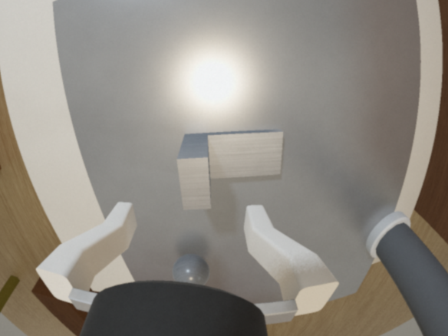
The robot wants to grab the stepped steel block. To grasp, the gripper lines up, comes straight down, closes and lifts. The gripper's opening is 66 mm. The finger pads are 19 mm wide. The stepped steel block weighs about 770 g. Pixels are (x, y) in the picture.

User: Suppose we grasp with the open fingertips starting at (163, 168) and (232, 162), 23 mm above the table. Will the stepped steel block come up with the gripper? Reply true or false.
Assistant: true
